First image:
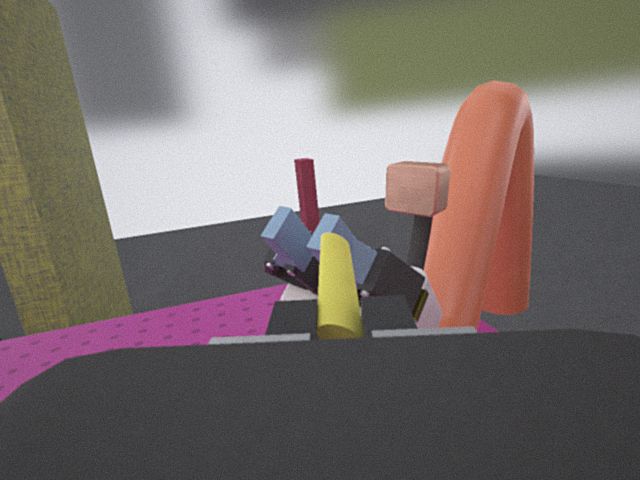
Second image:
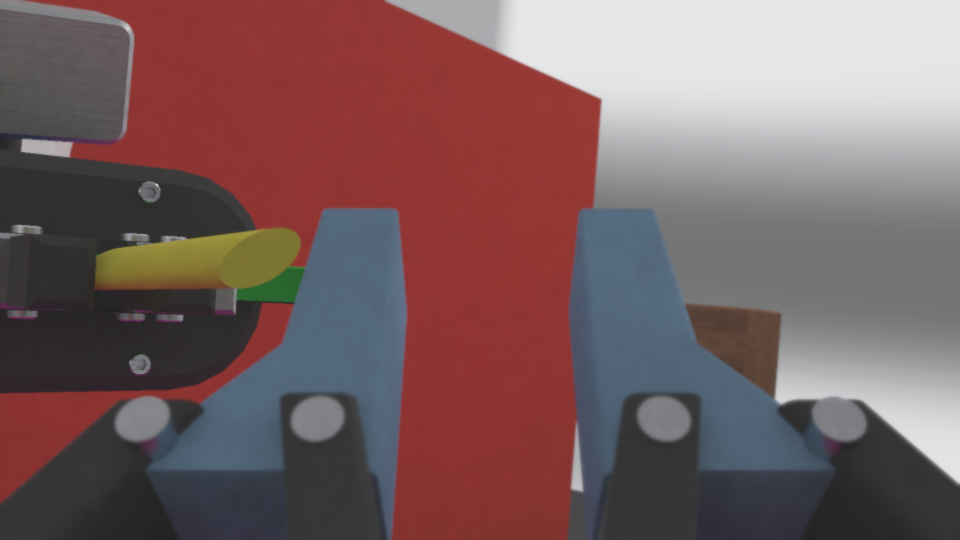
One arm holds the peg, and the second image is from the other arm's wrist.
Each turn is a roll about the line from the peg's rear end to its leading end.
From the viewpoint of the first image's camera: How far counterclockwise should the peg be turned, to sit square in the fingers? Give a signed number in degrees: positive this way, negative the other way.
30
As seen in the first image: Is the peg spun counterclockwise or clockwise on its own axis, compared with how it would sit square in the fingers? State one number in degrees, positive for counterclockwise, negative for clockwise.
-30
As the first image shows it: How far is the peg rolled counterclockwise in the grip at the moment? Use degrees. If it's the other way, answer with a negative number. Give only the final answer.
-30
